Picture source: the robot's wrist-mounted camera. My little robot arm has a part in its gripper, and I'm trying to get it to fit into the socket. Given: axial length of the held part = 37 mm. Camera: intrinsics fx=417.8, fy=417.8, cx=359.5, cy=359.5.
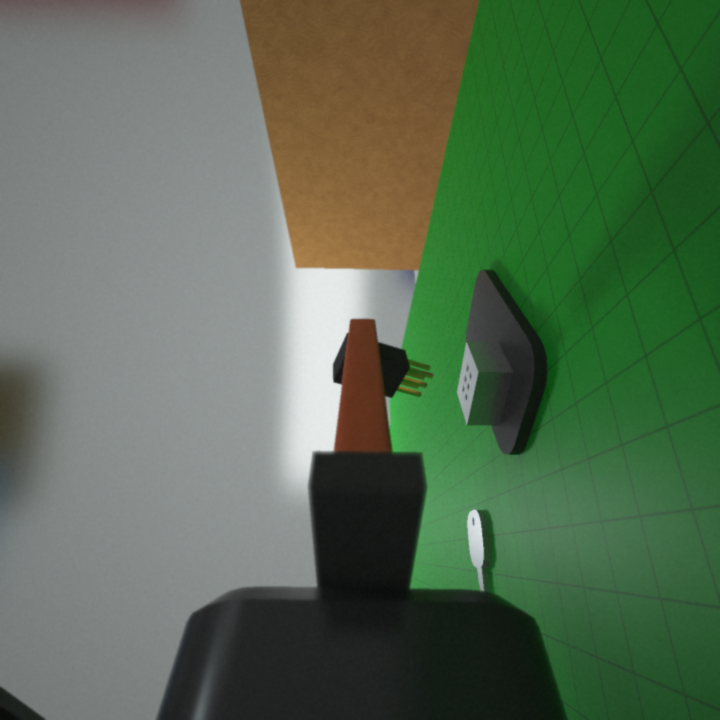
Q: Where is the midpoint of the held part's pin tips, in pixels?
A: (425, 381)
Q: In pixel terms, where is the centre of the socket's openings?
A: (466, 383)
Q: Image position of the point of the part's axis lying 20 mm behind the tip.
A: (379, 368)
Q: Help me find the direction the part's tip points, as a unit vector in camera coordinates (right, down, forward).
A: [0.92, 0.26, 0.28]
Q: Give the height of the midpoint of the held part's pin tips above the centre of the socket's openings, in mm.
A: 15.7
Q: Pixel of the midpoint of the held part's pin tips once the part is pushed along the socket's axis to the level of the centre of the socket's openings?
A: (464, 382)
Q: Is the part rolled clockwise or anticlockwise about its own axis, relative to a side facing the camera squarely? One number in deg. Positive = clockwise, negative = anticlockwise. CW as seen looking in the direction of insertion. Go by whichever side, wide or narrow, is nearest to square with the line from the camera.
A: 34
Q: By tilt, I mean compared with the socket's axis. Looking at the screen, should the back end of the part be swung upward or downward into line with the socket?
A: downward
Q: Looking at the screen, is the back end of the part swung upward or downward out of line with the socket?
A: upward
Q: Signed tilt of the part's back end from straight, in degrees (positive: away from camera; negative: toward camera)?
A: -17°
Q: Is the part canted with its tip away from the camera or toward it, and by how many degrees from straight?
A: Tip away from the camera, 17°
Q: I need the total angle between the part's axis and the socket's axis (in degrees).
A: 22
